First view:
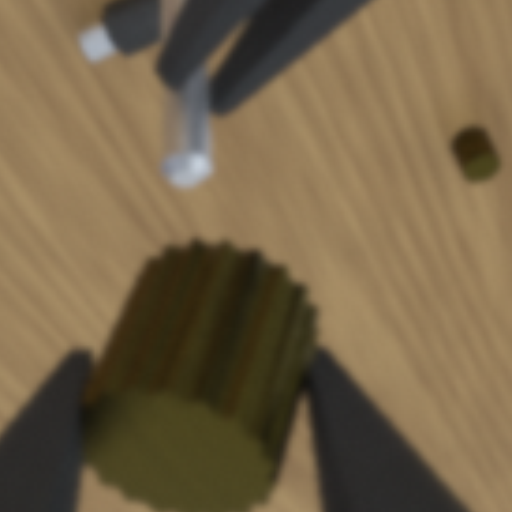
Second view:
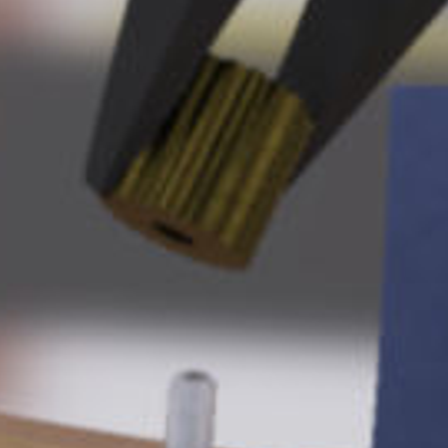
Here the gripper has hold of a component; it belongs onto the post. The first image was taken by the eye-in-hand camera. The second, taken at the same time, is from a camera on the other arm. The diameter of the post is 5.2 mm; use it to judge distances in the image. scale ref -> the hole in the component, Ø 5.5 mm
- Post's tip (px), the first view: [185, 178]
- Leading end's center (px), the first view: [226, 309]
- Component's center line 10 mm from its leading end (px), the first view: [197, 388]
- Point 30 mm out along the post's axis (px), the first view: [187, 455]
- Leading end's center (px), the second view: [172, 233]
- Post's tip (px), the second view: [193, 371]
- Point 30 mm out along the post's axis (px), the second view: [210, 111]
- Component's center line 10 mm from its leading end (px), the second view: [210, 155]
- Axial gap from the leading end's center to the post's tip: 14.8 mm
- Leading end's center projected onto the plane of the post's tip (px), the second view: [163, 368]
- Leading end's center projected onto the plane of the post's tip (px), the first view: [222, 183]

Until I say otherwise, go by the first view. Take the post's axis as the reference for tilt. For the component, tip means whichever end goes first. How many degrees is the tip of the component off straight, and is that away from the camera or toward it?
14°, away from the camera

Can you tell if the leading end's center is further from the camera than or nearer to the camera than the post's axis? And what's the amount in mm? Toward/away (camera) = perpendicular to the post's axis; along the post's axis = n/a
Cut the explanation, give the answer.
1.0 mm further

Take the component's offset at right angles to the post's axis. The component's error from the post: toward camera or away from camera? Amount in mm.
Away from camera, 1.0 mm.
